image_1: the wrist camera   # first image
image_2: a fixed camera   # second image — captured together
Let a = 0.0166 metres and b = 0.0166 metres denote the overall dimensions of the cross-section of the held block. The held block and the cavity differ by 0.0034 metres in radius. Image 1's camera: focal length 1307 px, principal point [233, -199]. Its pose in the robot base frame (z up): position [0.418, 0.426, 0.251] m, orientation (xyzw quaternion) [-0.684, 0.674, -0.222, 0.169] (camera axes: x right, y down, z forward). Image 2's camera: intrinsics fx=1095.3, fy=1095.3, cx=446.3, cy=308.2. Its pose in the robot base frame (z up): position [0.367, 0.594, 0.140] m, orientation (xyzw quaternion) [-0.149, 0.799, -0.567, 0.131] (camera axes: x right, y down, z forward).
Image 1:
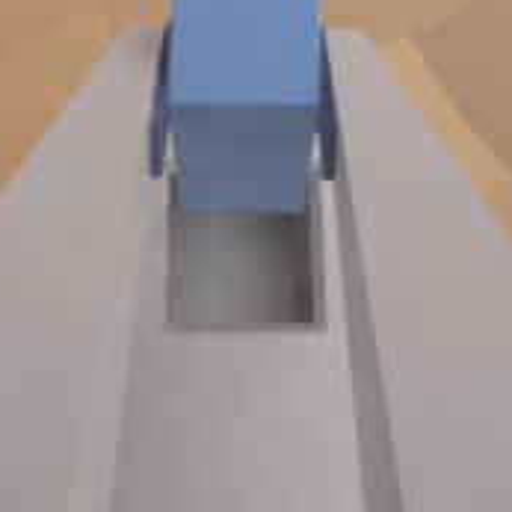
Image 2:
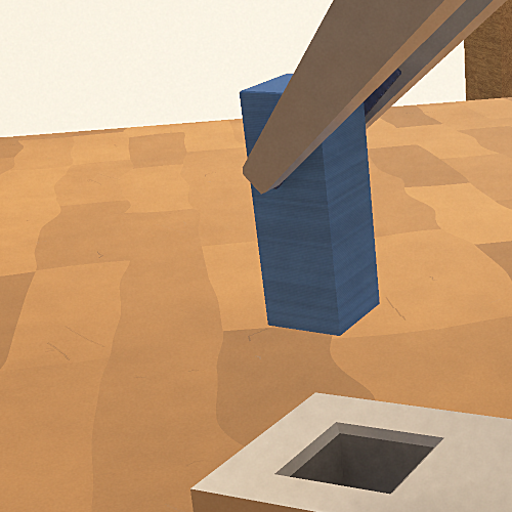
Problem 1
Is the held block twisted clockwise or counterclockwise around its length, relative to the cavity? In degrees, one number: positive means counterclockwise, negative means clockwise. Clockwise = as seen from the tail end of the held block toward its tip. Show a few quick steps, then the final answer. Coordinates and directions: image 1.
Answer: Across its tip, its midline runs from [184, 151] to [301, 153]
Matched to the cavity, that would run from [184, 152] to [301, 152]
So it's rolled about 2° clockwise
Final answer: -2

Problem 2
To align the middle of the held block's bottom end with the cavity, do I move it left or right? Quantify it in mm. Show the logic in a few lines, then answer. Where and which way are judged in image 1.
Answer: Tip at [242, 152], cavity at [240, 243]
Gap along the axis ≈ 32.0 mm
Pushed straight in, it lands at [226, 212]
Its miss has a component of 13.7 px left
Scale that way ≈ 6.16 px/mm
Offset = 13.7 / 6.16 = 2.2 mm
Final answer: 2.2 mm right

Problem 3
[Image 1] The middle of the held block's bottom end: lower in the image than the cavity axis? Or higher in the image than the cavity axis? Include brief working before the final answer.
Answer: Tip at [242, 152], cavity at [240, 243]
Gap along the axis ≈ 32.0 mm
Pushed straight in, it lands at [226, 212]
Its miss has a component of 31.3 px up in the image
Scale that way ≈ 6.3 px/mm
Offset = 31.3 / 6.3 = 5.0 mm
Final answer: Higher

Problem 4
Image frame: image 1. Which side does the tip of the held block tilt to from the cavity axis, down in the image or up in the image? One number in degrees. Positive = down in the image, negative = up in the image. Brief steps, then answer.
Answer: Tip at [242, 152]
30 mm back along its center line: [243, 83]
If it were straight, that would be at [262, 78]
The difference has a component of 5.5 px down in the image
At about 7.83 px/mm, that's 5.5 / 7.83 = 0.7 mm
Its tail end leans asin(0.7 / 30) = 1° that way, so its tip points up in the image
Final answer: -1
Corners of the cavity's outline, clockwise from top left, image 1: [168, 169], [310, 171], [315, 321], [166, 320]
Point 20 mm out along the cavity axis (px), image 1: [251, 210]
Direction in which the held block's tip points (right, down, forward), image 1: [0.00, 0.51, 0.86]
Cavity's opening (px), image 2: [361, 455]
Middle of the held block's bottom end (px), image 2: [324, 315]
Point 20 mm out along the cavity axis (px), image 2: [355, 368]
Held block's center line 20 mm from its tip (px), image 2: [315, 222]
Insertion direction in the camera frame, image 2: [0.04, 0.95, 0.32]
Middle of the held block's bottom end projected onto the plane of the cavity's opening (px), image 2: [336, 456]
